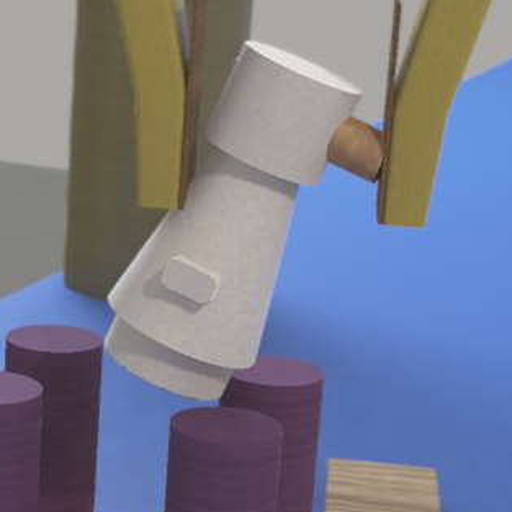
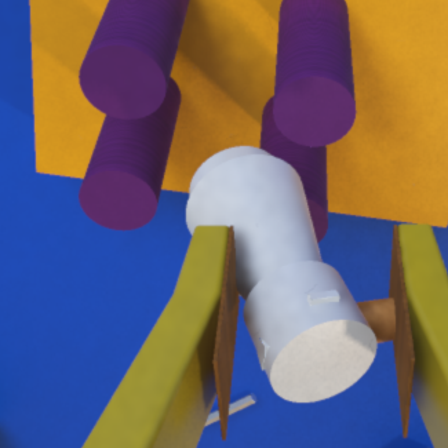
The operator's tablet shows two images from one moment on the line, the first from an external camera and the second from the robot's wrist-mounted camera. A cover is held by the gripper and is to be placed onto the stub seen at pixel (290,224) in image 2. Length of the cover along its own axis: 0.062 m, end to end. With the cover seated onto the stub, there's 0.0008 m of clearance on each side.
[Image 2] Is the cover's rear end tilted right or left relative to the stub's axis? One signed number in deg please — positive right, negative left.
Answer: 20
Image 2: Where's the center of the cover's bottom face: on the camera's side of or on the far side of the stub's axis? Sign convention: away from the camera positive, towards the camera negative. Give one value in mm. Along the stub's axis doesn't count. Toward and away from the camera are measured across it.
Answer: -15.1
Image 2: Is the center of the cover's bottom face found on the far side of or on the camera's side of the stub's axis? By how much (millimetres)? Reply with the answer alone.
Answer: 15.1 mm to the camera's side
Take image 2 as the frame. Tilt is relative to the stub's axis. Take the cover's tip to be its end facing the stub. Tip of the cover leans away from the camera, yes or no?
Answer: Yes
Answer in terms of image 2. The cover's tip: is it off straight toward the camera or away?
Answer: Away, by 3°.
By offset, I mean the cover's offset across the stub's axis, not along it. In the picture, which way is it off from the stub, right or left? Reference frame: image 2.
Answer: left
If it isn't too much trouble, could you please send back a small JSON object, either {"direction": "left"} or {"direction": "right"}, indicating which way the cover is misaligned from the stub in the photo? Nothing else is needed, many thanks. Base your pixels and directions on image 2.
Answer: {"direction": "left"}
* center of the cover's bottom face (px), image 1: x=162, y=368
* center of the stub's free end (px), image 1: x=226, y=424
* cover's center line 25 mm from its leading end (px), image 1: x=217, y=251
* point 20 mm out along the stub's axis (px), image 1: x=234, y=317
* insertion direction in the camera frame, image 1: [-0.04, 0.96, 0.26]
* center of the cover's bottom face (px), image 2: x=236, y=186
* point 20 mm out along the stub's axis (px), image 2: x=289, y=276
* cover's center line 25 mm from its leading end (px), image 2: x=266, y=247
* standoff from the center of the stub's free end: 4.3 mm
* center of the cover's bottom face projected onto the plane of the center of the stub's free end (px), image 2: x=237, y=176
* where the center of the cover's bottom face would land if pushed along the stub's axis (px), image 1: x=161, y=389
